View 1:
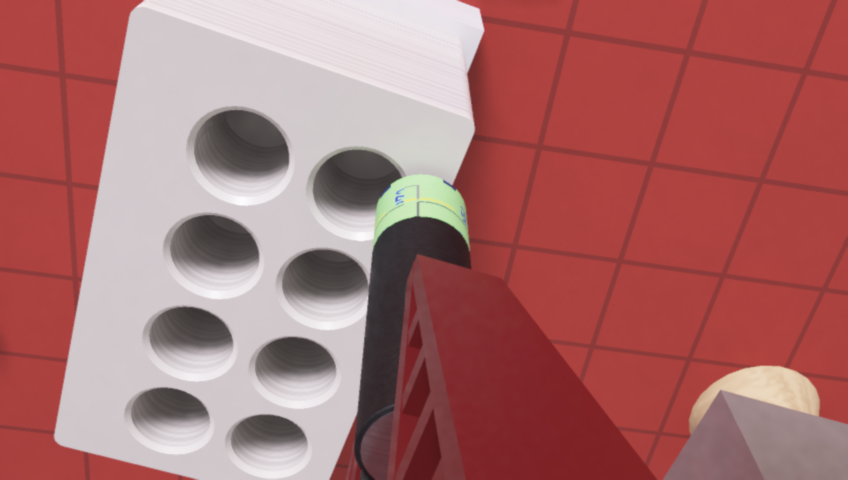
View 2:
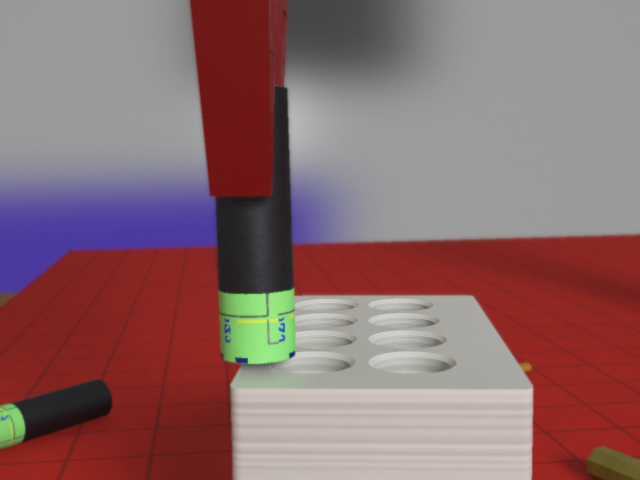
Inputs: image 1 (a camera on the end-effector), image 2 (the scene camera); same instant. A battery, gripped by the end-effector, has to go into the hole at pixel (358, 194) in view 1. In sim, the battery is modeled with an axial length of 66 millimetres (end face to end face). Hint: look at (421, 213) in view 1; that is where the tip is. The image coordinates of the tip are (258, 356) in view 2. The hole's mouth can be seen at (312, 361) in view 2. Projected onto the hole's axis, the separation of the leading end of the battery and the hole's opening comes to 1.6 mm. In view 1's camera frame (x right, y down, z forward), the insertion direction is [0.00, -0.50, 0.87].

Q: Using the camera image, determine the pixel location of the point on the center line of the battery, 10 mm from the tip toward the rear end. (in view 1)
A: (421, 239)
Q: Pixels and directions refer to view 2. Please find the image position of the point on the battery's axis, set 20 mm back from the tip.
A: (255, 275)
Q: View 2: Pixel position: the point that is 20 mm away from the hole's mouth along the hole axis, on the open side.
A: (311, 281)
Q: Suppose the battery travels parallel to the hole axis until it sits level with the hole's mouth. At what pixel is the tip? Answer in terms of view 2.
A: (258, 362)
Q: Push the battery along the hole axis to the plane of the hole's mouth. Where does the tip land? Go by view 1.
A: (421, 210)
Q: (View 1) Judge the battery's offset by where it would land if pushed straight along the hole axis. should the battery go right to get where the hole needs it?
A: no
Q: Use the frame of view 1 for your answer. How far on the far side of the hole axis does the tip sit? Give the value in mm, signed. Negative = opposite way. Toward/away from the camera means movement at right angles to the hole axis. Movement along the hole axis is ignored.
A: 2
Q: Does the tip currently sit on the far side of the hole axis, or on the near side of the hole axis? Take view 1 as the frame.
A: Far side
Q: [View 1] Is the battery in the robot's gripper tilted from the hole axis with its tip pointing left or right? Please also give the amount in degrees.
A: 1 degree left
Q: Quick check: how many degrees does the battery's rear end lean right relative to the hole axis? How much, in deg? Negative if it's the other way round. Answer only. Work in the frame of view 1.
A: 1
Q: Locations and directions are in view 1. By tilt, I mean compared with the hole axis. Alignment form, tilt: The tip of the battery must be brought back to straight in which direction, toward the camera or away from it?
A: The tip must be brought back 2° away from the camera.
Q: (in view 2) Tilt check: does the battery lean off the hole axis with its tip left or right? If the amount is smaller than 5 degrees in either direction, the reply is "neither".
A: neither
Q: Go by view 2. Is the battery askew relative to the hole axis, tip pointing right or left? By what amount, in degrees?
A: 1 degree right
